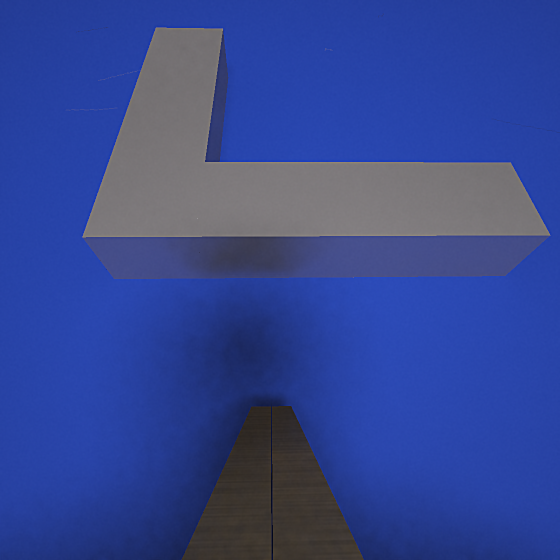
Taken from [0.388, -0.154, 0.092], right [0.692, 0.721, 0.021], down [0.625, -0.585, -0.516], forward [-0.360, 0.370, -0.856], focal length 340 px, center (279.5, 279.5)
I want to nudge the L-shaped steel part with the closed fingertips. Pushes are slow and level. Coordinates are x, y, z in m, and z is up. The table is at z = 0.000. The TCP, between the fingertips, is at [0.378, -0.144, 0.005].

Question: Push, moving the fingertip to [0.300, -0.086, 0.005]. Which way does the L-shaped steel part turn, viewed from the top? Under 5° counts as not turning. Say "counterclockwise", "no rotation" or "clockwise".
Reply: no rotation
